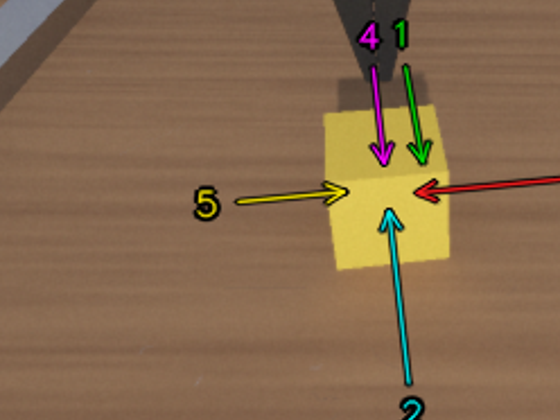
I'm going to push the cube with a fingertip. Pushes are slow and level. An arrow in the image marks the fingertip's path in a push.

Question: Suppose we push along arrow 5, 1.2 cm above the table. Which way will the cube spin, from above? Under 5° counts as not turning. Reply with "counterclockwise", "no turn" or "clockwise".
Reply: no turn
